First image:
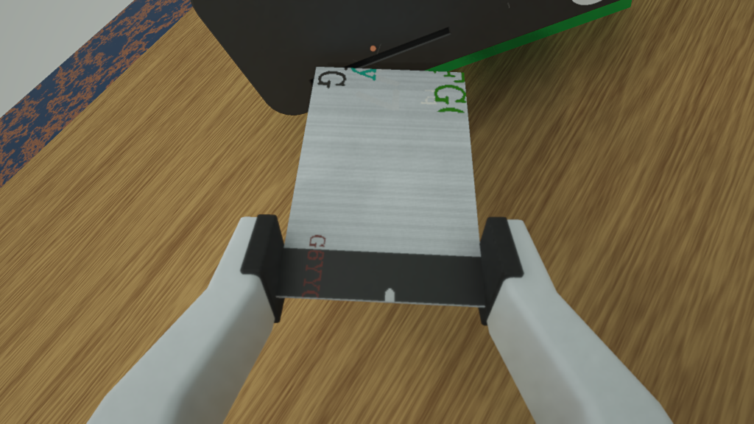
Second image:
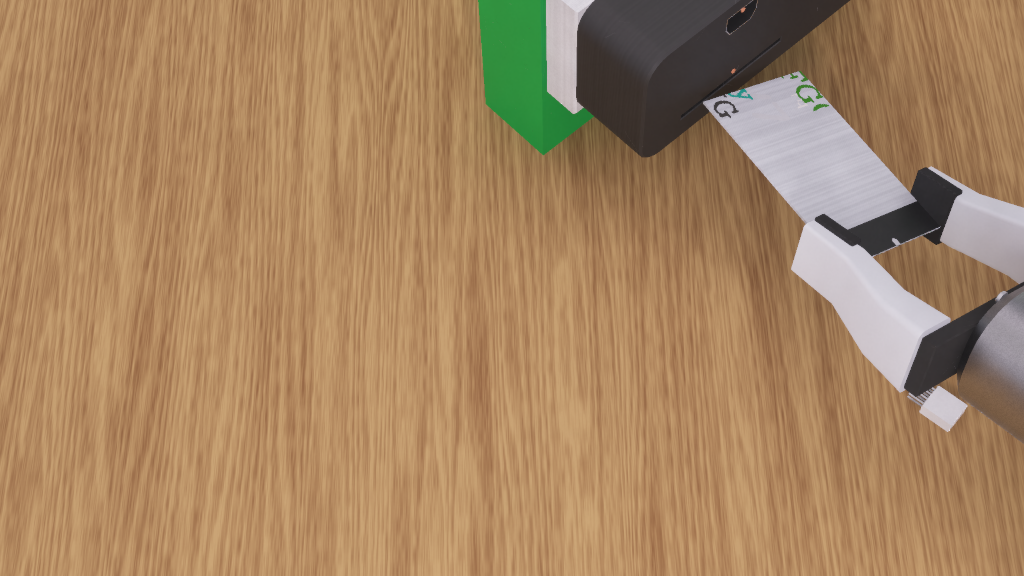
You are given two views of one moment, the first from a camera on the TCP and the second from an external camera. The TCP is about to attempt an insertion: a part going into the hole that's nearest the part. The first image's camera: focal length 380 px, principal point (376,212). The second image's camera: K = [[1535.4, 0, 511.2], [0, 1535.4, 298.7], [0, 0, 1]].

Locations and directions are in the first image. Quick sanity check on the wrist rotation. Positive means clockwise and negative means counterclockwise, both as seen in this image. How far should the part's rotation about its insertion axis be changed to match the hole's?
-20.4°
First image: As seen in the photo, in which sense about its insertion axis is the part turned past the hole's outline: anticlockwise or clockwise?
clockwise
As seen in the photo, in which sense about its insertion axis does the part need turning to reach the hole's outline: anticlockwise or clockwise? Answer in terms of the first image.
anticlockwise
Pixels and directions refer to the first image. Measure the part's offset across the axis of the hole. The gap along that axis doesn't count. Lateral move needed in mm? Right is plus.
-4.0 mm
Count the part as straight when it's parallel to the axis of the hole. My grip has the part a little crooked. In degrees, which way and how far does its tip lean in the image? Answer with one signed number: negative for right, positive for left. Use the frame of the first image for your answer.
-8.1°
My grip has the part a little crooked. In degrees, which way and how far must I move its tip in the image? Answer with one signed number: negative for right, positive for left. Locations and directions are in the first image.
8.1°
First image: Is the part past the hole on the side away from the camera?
Yes
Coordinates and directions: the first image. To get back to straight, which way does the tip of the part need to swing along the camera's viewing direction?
Away from the camera
